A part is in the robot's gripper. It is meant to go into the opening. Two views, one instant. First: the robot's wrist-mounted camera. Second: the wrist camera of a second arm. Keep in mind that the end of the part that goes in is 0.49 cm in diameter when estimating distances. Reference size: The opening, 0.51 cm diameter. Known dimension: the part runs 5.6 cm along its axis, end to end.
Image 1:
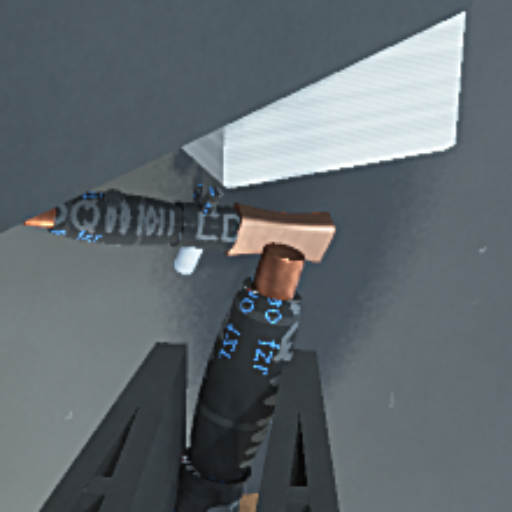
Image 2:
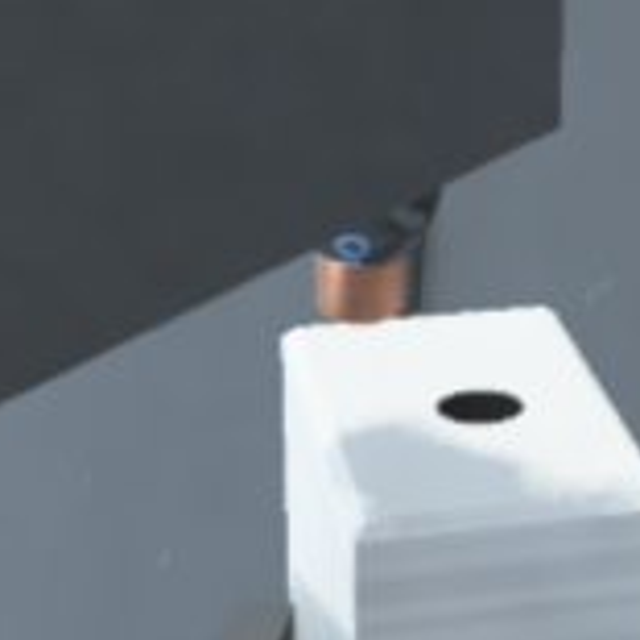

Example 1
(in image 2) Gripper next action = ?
Tilt the part's tail end 4° to the left and 16° further from the camera, pivoting on its tip. Shift the part 7 mm to the right and 7 mm further from the camera. Then push it straight in.
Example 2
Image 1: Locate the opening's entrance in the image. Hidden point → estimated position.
(298, 141)
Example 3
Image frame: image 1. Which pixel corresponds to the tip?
(284, 251)
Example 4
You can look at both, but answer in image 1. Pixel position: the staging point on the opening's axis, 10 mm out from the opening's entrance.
(295, 220)
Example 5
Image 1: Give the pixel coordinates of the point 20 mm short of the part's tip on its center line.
(233, 410)
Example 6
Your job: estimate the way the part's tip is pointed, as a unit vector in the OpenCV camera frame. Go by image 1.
[0.31, -0.93, -0.20]
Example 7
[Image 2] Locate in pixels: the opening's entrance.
(480, 406)
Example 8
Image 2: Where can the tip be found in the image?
(359, 299)
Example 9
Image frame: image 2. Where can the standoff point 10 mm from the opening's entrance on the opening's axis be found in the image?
(480, 246)
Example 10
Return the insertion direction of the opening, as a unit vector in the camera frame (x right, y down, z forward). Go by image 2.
[-0.03, 0.95, 0.30]
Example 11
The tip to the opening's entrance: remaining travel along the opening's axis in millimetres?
9 mm
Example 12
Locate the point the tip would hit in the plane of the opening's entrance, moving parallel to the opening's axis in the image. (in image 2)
(361, 457)
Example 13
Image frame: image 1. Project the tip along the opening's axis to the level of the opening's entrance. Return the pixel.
(287, 173)
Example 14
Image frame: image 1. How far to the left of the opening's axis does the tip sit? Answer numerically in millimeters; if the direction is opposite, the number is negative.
1
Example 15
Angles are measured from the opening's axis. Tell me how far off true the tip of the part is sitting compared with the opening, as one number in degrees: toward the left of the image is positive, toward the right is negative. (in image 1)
-15°
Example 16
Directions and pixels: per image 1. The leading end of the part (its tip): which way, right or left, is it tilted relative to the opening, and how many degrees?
Right, 15°
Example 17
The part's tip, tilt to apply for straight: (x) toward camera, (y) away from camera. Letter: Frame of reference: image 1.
x
